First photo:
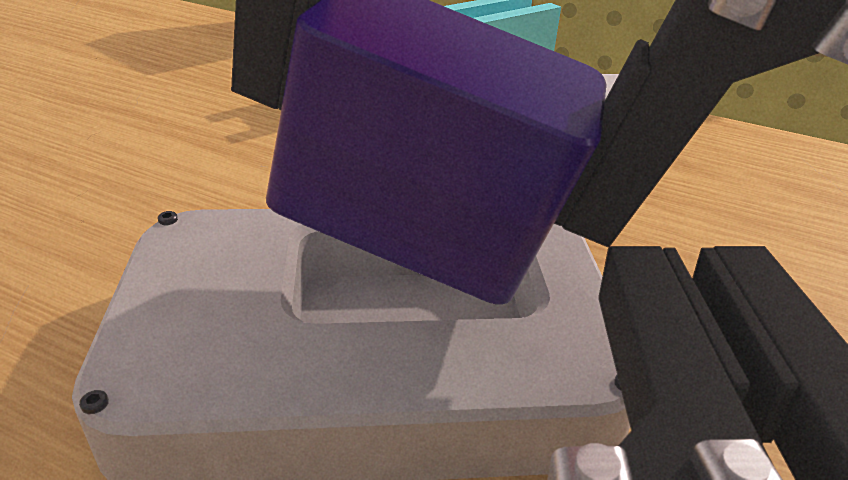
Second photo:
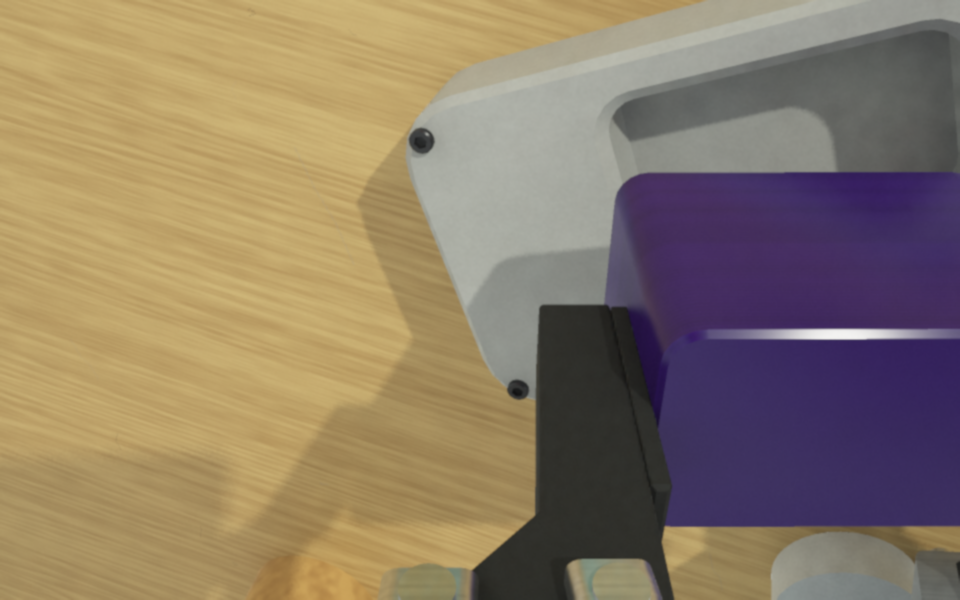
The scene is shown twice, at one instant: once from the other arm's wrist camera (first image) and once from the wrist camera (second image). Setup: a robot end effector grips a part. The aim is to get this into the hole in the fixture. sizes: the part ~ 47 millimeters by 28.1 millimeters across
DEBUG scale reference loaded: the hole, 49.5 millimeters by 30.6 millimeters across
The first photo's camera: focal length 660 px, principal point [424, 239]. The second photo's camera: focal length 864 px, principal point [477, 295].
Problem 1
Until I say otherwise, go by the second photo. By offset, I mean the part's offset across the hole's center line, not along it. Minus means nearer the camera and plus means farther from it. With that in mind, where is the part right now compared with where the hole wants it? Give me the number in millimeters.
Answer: +6.3 mm
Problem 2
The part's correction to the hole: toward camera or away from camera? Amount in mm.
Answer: Toward camera, 6.3 mm.
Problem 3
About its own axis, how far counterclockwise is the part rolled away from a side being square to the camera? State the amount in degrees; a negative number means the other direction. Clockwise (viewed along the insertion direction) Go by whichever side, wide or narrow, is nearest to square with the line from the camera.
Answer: -33
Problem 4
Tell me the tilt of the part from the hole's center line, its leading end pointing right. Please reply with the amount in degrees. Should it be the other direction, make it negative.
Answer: -14
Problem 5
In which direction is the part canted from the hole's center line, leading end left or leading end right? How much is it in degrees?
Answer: 14° left
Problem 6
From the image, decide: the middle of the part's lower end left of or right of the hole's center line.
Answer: Left
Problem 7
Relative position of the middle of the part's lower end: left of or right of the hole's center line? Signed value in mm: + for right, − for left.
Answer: -2.0
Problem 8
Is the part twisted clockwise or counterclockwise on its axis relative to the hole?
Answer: Clockwise
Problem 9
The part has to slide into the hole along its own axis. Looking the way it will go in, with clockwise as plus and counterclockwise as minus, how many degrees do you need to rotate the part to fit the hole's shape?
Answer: -20°
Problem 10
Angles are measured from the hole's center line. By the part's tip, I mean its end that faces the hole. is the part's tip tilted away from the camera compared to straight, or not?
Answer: no
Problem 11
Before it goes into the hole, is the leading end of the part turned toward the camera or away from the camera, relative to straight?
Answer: toward
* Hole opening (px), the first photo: [413, 263]
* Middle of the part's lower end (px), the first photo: [405, 216]
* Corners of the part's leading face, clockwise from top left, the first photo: [320, 137], [527, 223], [505, 309], [261, 207]
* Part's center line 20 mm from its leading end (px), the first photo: [436, 128]
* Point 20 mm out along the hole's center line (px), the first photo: [417, 182]
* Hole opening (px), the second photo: [786, 169]
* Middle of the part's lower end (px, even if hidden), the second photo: [777, 262]
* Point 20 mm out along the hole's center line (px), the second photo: [791, 233]
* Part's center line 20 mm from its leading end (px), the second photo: [826, 352]
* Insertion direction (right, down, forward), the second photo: [0.25, -0.54, 0.80]
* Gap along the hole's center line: 16.4 mm
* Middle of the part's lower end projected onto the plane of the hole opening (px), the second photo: [775, 207]
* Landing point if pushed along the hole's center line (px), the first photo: [403, 282]
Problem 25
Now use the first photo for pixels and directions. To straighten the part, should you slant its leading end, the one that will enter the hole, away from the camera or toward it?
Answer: toward
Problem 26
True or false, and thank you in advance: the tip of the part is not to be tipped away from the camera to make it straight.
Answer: True
